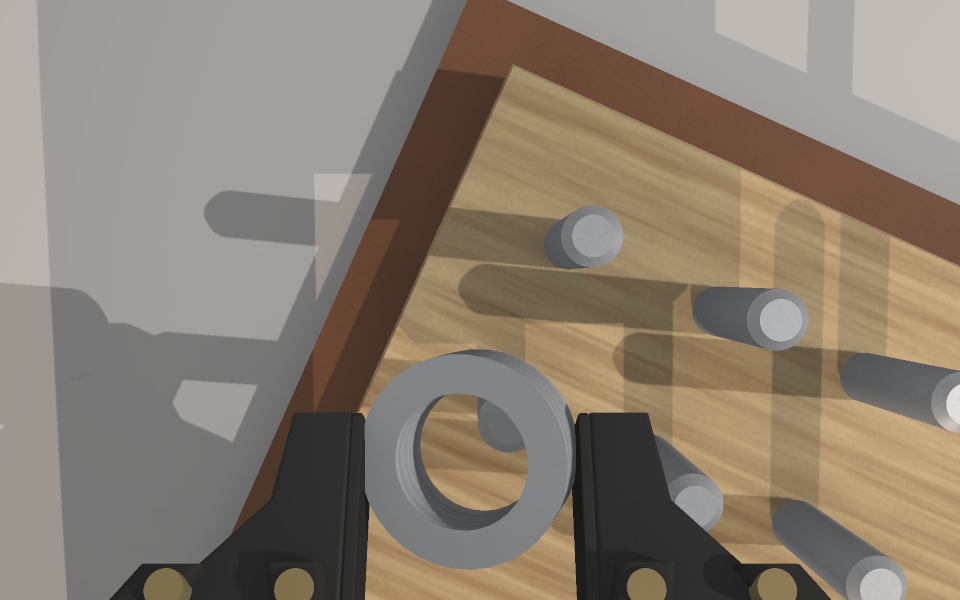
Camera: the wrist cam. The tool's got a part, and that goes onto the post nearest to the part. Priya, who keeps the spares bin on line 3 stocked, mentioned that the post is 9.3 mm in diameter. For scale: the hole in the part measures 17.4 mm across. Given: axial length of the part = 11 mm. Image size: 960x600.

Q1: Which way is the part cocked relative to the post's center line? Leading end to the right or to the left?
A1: Right

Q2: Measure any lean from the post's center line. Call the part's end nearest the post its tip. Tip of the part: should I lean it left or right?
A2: Left.

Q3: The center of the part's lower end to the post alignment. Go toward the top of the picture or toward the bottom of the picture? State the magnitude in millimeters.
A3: 1.7 mm up

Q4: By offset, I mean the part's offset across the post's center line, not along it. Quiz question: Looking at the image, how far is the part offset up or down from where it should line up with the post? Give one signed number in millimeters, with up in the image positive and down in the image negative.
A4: -1.7 mm

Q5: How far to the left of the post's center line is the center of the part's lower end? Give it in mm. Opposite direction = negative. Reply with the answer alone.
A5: 4.3

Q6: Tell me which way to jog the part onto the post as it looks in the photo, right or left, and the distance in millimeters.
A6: Right, 4.3 millimeters
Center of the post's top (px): (508, 423)
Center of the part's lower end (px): (480, 447)
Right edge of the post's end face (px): (530, 423)
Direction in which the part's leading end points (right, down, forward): [0.25, -0.02, 0.97]
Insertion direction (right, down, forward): [0.00, -0.03, 1.00]
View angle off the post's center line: 10 deg
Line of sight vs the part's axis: 17 deg
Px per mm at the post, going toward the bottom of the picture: 6.7

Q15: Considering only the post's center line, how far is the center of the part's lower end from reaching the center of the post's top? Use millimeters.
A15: Hard to tell from nearly end-on: roughly 0 to 13 mm. A side view would help.
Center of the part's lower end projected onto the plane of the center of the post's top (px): (480, 435)
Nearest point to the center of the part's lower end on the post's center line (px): (511, 435)
